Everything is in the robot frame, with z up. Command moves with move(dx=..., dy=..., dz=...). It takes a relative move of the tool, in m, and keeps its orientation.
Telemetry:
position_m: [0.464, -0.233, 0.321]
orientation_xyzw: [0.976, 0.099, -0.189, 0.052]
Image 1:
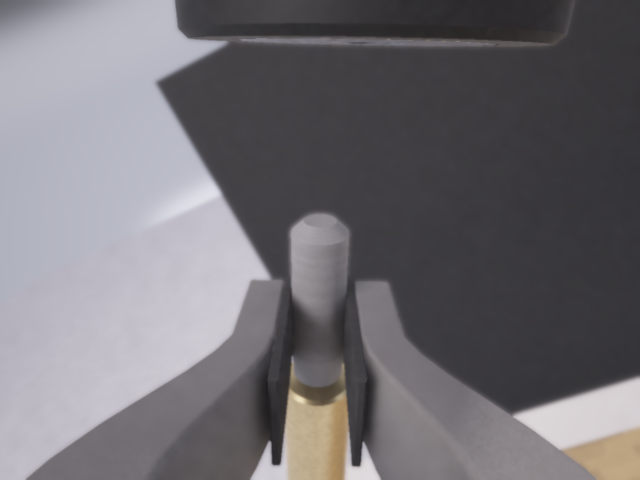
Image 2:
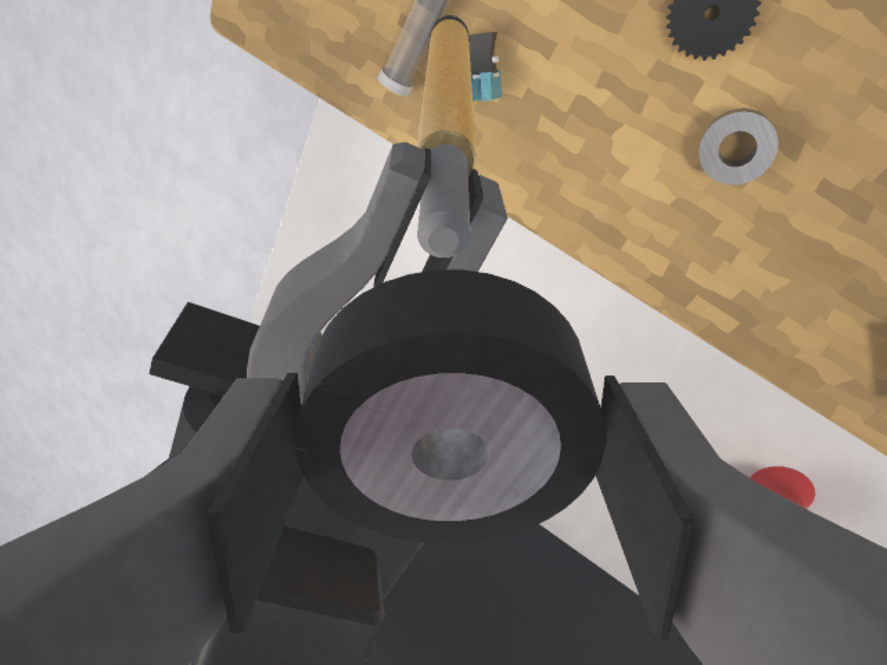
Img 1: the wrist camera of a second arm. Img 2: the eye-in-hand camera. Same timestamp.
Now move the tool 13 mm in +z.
move(dx=0.000, dy=0.000, dz=0.013)
